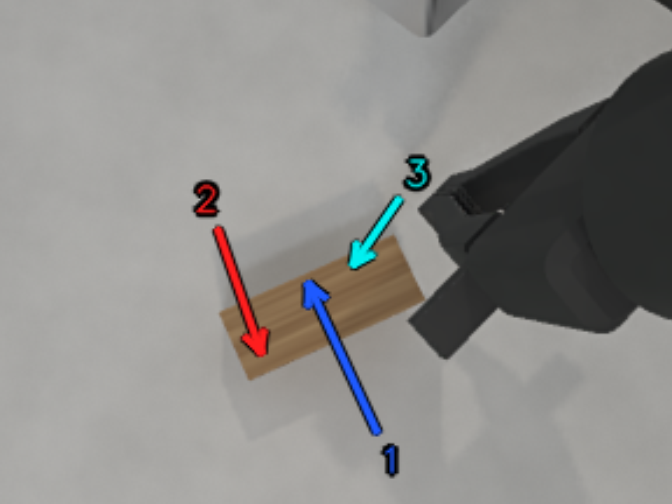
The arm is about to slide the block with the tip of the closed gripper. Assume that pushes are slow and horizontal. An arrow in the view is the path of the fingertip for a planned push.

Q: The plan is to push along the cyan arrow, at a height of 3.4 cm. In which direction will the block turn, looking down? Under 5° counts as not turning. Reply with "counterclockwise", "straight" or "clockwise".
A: clockwise
